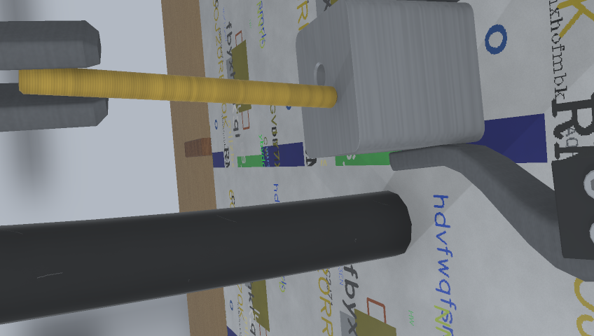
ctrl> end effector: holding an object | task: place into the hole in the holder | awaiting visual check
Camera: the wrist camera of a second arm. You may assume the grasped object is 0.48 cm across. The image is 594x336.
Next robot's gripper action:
Tilt the object's tail end 5° toward the bottom of the picture and 8° away from the viewer, pivoting on its tip. Shift the object 0.0048 m toward the top of the picture and 0.0081 m away from the viewer. Then slide it straight in.
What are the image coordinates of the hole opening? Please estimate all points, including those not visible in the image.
(319, 76)
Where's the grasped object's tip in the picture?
(332, 97)
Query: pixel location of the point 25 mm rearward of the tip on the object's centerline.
(228, 91)
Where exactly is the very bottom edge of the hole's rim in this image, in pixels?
(319, 88)
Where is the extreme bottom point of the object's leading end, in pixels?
(332, 105)
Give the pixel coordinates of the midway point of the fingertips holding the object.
(103, 73)
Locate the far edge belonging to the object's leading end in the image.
(328, 97)
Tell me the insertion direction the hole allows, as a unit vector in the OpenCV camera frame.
[0.93, -0.09, 0.36]
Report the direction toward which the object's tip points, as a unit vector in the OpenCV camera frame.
[0.87, -0.02, 0.50]
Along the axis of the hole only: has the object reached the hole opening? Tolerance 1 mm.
Yes
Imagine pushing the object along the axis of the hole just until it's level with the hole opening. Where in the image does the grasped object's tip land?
(334, 97)
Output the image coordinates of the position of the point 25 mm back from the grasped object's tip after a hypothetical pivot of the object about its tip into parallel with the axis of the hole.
(222, 101)
